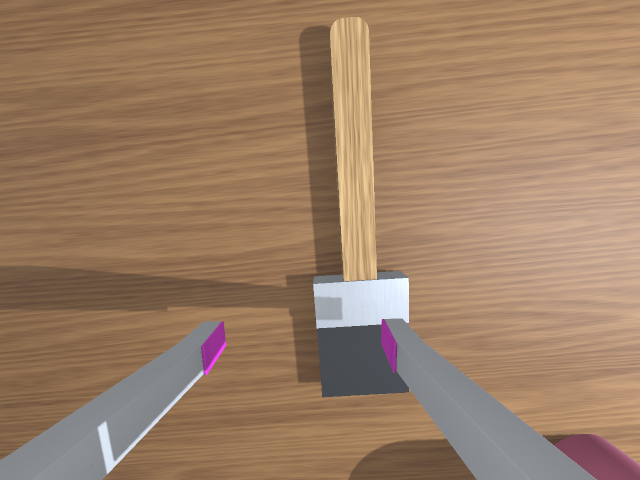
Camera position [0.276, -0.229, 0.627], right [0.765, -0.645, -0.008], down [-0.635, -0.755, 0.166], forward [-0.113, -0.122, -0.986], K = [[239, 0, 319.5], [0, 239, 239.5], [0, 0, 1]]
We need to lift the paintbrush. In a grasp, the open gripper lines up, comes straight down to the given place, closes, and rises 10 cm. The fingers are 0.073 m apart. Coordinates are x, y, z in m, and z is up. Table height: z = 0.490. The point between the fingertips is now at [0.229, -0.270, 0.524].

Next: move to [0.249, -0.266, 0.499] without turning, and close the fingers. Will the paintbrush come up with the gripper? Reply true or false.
false

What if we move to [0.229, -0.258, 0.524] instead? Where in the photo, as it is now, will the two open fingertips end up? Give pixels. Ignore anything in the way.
[207, 315] and [365, 312]

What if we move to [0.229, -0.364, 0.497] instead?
[345, 415] and [463, 414]

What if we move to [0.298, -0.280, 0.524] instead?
[352, 257] and [518, 254]

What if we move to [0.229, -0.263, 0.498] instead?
[234, 300] and [362, 298]

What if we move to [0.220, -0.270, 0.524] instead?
[210, 345] and [364, 343]

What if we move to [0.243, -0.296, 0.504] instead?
[288, 332] and [420, 330]
